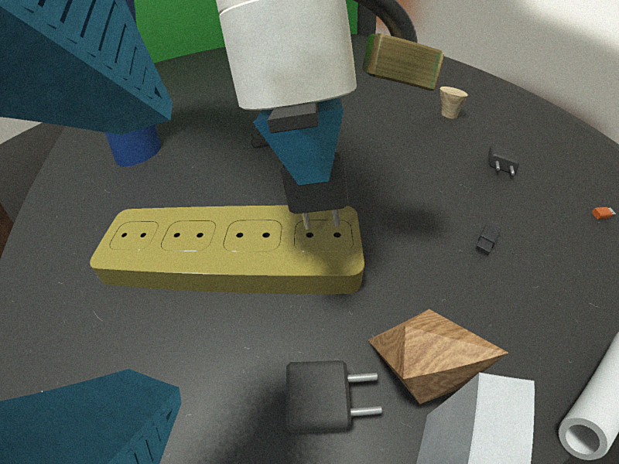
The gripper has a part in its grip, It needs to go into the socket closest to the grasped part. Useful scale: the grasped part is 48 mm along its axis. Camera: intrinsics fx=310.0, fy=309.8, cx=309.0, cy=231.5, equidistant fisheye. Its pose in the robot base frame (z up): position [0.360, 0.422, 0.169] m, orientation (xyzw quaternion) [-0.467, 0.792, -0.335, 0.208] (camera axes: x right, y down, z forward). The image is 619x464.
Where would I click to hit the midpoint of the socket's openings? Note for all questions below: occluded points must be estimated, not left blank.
(323, 235)
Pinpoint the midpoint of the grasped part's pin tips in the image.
(322, 226)
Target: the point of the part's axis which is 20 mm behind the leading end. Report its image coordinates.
(318, 200)
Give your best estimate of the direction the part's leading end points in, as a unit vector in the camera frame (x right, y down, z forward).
[0.15, 0.80, 0.58]
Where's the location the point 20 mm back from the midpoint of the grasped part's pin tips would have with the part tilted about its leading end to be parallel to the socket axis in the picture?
(322, 202)
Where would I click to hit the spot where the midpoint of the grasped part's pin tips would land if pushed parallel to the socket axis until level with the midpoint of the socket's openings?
(322, 238)
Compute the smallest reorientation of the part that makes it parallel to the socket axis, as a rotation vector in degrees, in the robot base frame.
[3, -11, 0]
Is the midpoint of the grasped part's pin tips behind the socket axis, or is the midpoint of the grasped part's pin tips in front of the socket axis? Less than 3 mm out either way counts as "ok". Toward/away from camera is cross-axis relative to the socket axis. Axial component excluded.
in front
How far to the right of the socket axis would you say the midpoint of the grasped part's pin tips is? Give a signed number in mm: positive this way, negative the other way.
-0.9
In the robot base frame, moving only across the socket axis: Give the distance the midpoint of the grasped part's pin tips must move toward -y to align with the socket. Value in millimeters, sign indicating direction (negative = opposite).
2.8
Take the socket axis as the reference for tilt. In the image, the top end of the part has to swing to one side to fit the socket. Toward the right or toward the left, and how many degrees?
Toward the right, 8°
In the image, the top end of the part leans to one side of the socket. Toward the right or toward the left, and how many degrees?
Toward the left, 8°
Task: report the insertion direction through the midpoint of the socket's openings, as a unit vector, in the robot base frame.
[0.00, 0.00, -1.00]
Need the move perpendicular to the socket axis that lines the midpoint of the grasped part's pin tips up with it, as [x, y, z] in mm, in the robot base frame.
[2.9, -2.8, 0.0]
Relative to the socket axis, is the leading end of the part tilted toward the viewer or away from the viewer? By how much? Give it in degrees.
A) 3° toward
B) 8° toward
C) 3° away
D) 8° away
B
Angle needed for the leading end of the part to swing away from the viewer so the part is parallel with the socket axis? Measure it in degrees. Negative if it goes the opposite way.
8
